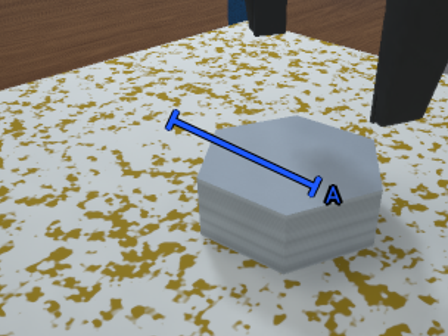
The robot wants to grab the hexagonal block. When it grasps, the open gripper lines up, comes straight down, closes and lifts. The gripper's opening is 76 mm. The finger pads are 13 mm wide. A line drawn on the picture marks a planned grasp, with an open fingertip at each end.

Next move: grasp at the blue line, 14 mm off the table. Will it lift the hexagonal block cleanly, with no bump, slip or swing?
No.
